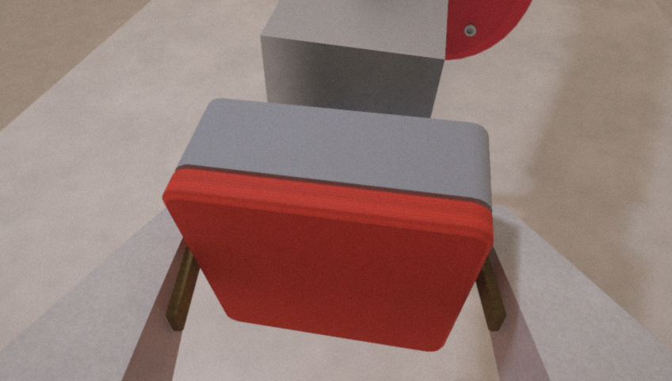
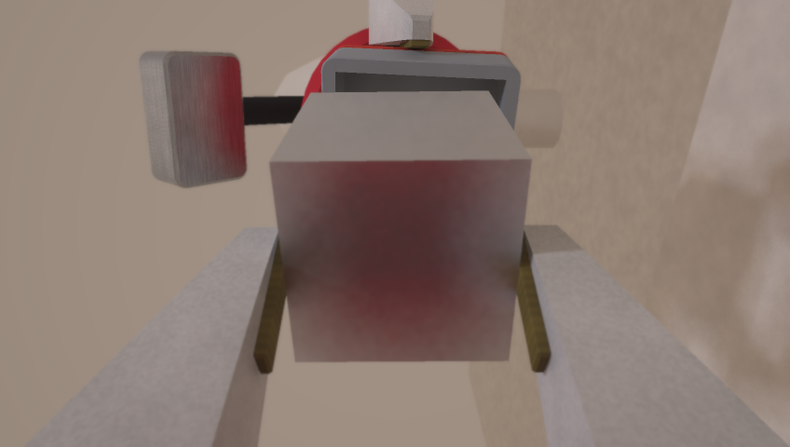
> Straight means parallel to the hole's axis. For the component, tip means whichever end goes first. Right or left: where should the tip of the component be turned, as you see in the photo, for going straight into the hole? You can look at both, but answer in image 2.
right
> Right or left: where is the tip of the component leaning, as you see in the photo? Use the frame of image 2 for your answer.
left
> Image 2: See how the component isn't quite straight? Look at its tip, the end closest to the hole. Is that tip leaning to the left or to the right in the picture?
Left
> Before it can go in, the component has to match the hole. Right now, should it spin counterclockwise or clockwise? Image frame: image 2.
clockwise
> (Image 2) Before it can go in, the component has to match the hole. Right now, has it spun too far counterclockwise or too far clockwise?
counterclockwise
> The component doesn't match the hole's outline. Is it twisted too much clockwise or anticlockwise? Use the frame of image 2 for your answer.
anticlockwise
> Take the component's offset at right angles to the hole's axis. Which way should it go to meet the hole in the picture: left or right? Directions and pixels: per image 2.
Right
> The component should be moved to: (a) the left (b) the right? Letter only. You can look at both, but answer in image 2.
b
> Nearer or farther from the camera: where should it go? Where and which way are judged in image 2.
farther
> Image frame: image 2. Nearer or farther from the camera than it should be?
nearer
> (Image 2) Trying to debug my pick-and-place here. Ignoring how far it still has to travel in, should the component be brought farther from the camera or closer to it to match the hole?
Farther
